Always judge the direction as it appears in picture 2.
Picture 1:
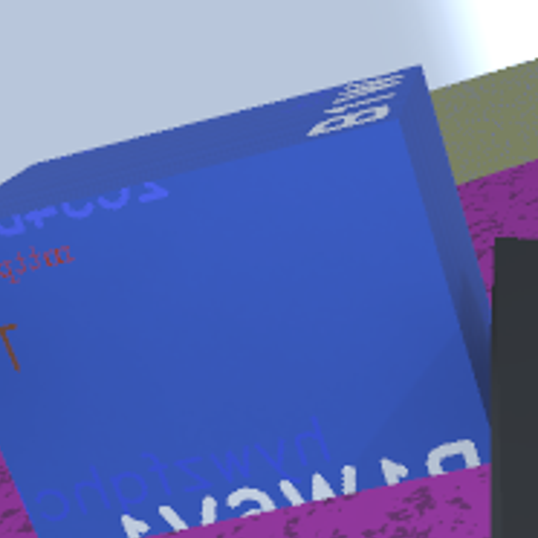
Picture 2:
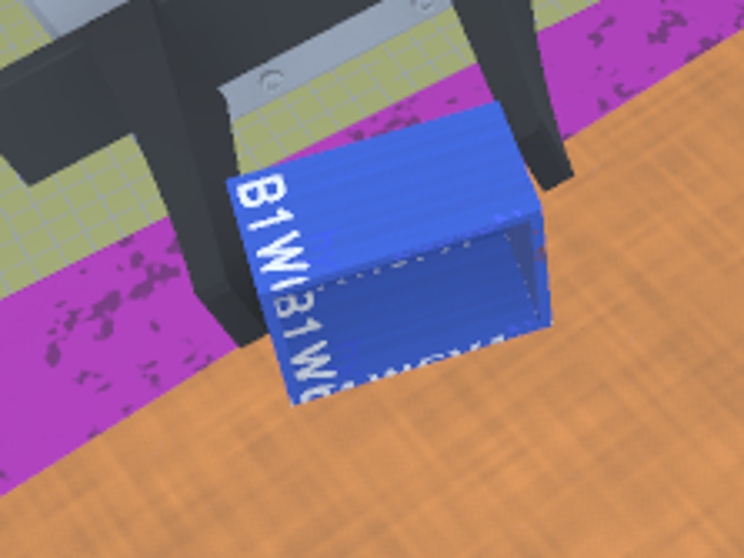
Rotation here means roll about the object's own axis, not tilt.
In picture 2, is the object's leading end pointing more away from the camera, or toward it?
toward
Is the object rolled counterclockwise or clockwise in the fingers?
clockwise
